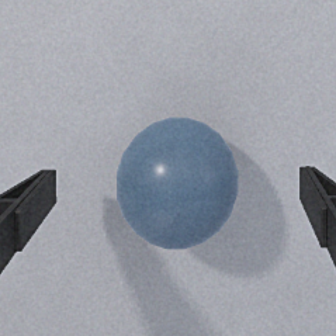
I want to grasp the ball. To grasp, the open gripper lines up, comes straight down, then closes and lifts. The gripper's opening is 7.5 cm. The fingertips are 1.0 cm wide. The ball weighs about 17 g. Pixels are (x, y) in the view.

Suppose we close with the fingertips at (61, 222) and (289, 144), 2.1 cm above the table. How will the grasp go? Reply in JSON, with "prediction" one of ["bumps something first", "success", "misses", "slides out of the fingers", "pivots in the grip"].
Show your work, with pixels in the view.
Way in: clear.
The fingers overlap it by 1.7 cm from their tips.
Width at the pads: 3.7 cm
Once gripped, the pads press on it about 10° from head-on.
Weight: about 17 g
Center of mass: (177, 180), 0.0 cm horizontally from the middle of where it's gripped
The pads can hold that.
Answer: {"prediction": "success"}
